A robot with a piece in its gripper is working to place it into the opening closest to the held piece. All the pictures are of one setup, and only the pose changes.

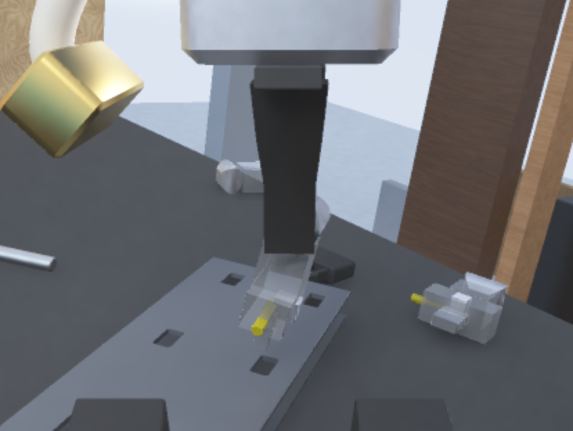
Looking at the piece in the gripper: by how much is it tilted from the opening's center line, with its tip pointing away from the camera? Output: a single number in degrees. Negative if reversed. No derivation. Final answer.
2

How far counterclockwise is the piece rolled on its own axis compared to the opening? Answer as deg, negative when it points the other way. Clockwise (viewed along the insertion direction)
5

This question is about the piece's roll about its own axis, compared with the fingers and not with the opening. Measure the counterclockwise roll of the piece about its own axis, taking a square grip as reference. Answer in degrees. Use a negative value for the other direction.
-10

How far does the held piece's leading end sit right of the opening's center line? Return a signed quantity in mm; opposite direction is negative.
-1.9

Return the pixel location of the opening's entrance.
x=264, y=365

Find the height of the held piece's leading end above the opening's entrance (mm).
9.4 mm

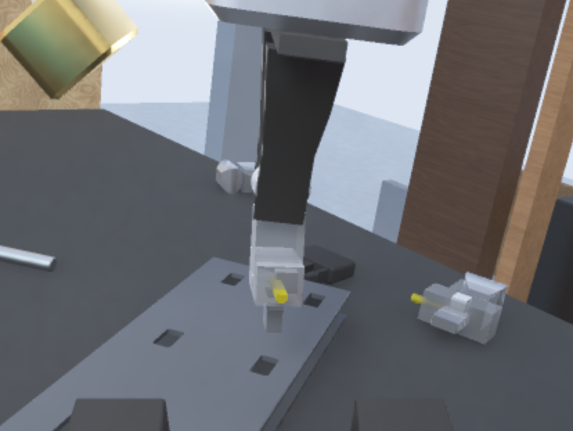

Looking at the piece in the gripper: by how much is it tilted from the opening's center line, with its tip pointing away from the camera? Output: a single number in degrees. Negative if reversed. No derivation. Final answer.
-10

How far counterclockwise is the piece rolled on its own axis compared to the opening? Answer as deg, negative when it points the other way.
23

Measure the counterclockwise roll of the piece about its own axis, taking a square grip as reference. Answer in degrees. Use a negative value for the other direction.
3

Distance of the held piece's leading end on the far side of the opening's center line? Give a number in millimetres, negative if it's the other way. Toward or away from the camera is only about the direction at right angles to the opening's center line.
-7.1

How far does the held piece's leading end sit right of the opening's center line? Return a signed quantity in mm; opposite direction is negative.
0.7

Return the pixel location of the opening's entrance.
x=264, y=365

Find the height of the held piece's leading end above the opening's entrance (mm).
19.5 mm

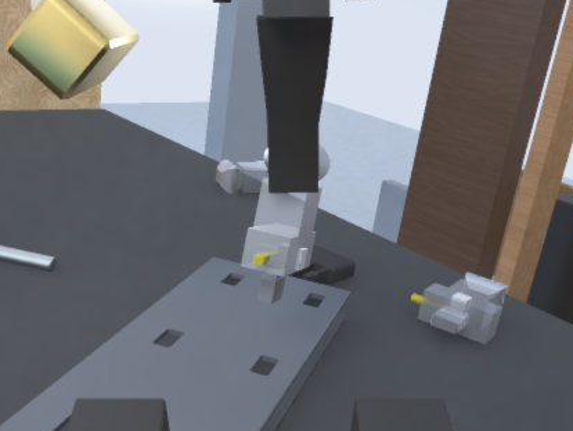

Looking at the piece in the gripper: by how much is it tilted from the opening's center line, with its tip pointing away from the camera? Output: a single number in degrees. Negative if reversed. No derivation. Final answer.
-12

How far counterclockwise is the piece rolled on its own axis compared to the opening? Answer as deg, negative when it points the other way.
-1

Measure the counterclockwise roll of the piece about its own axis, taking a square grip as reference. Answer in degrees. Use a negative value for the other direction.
-20

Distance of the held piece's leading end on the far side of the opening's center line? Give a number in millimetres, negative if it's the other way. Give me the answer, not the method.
0.7

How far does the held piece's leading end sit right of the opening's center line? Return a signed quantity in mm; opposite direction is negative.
-1.7

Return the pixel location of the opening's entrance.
x=264, y=365

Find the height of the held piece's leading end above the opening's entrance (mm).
26.6 mm

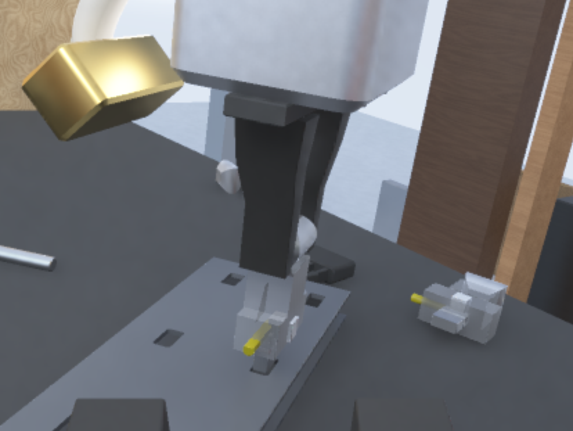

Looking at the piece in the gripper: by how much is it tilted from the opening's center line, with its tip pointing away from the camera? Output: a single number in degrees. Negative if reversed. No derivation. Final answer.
0

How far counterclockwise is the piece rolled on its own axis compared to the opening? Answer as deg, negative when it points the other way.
0

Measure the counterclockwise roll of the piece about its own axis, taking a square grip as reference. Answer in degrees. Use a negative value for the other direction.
0

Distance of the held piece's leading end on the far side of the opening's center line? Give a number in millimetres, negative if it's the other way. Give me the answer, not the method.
0.0

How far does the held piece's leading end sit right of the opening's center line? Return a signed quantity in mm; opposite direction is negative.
0.0

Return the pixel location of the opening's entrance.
x=264, y=365

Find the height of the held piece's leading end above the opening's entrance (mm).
0.4 mm

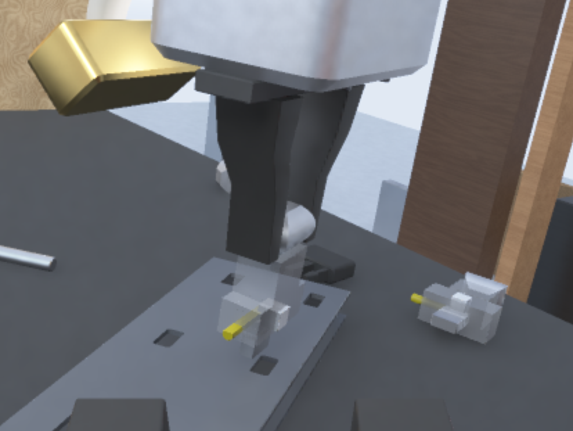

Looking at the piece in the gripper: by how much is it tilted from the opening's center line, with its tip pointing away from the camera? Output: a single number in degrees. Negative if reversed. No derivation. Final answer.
3

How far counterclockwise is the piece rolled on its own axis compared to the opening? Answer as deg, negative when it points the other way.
-9

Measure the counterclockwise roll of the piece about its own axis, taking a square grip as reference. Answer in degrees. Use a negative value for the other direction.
0

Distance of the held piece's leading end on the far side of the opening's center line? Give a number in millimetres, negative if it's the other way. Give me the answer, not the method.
0.3

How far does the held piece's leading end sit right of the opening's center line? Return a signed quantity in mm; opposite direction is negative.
-4.8

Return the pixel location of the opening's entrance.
x=264, y=365

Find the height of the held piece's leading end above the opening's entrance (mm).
5.6 mm

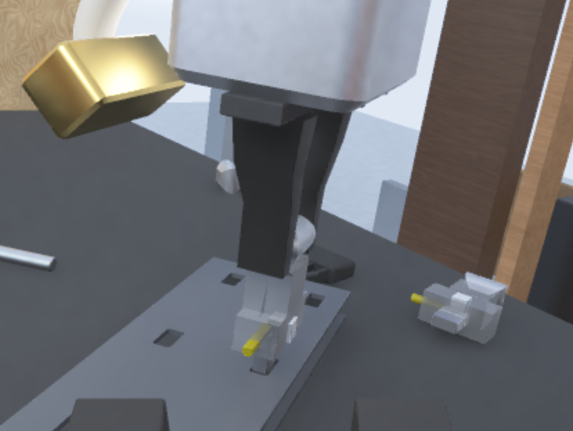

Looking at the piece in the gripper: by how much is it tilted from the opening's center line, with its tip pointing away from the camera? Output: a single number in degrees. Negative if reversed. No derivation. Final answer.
0

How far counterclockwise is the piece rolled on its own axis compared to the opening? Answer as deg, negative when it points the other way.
0

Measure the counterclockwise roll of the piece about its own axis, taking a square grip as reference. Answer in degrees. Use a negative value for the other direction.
1

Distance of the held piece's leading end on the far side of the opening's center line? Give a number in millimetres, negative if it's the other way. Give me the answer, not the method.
-0.8

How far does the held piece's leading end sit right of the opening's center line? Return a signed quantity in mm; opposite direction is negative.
-0.1

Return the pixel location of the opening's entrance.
x=264, y=365

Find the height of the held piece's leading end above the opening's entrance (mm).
0.5 mm

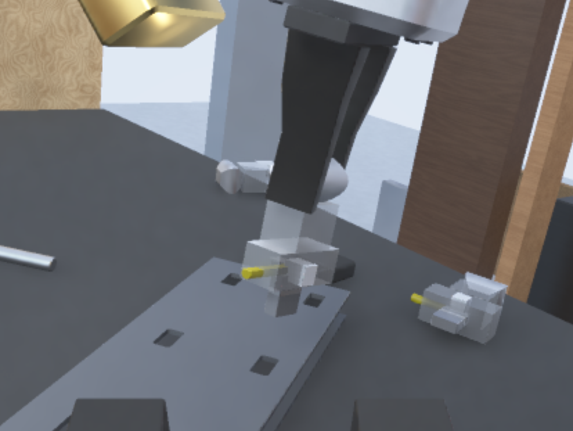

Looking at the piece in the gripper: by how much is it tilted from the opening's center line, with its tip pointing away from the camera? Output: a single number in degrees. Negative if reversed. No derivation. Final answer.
-8

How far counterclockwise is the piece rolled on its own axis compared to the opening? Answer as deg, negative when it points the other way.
-22

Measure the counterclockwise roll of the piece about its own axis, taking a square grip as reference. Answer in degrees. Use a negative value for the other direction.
-22

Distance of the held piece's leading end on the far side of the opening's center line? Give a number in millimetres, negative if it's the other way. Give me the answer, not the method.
0.9

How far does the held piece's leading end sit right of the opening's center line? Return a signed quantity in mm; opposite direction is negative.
2.8

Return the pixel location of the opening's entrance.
x=264, y=365

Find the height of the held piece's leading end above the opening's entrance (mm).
21.8 mm
